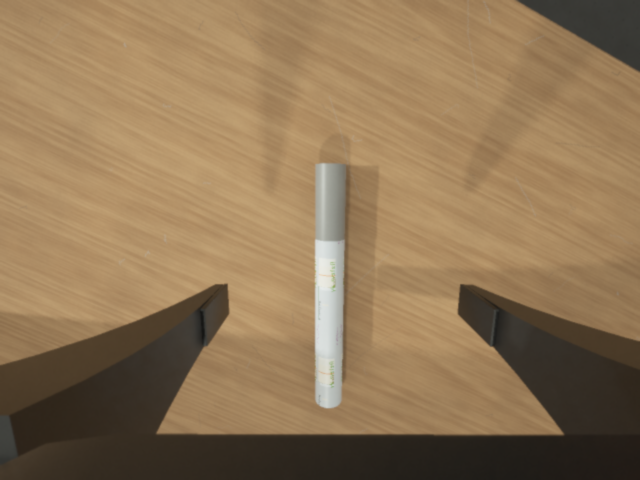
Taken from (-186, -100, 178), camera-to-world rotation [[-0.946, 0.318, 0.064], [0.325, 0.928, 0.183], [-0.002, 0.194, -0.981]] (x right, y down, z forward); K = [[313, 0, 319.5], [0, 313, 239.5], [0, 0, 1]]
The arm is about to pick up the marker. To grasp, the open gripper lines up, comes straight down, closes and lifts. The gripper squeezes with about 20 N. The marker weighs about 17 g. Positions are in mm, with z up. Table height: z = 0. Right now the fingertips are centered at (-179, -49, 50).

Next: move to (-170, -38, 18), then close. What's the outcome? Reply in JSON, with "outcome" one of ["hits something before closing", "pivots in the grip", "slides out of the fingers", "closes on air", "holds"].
{"outcome": "closes on air"}

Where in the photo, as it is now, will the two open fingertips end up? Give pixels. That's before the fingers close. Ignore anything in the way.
(238, 299) and (421, 299)

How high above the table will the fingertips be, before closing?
18 mm

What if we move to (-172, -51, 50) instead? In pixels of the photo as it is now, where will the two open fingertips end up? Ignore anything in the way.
(213, 297) and (442, 297)

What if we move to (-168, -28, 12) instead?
(245, 312) and (420, 312)

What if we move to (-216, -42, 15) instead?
(318, 264) and (502, 264)

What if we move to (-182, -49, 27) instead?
(248, 279) and (445, 279)

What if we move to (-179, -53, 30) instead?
(237, 276) and (438, 276)

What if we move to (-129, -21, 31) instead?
(171, 362) and (362, 362)
